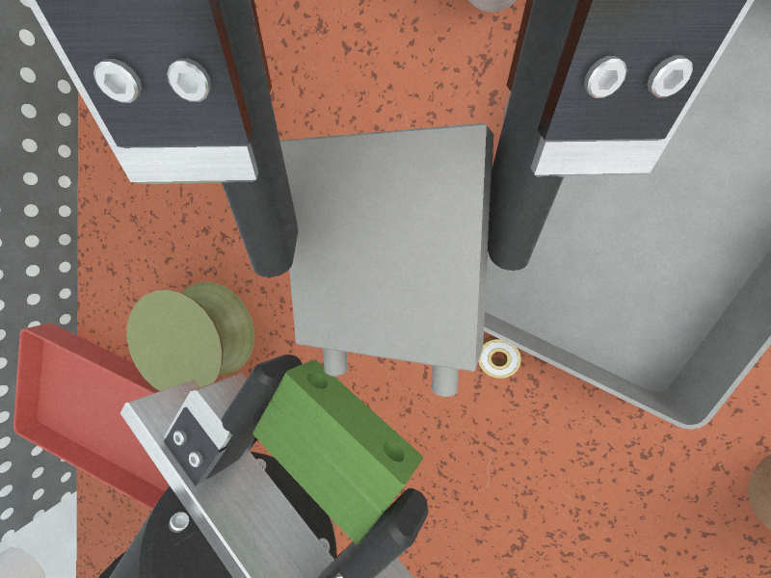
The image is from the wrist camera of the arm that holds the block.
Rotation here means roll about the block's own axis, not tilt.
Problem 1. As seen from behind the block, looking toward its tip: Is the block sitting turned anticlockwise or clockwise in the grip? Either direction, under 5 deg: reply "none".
Clockwise
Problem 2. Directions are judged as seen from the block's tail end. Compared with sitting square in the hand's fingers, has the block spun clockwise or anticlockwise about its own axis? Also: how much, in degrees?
Clockwise, 24 deg
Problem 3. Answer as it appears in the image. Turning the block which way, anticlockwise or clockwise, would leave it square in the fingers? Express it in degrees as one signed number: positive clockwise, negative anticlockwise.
-24
